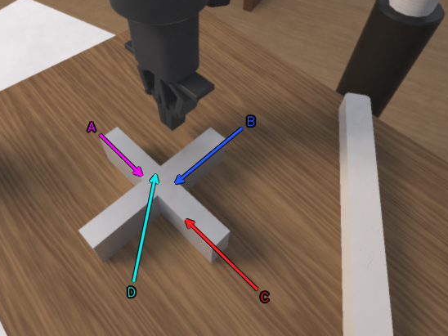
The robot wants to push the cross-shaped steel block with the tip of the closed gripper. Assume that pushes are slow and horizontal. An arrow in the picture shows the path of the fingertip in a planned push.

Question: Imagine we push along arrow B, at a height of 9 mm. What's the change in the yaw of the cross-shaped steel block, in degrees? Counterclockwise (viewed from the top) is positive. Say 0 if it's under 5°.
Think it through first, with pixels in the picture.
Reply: The push goes from [241, 128] to [176, 182].
In the picture, it goes mostly left.
The center of mass is at [160, 190]. Projected to the push's height, it's at [161, 194].
The push's line passes through the center of mass.
Pushing left, through the center of mass, slides it with almost no turn.
Answer: 0
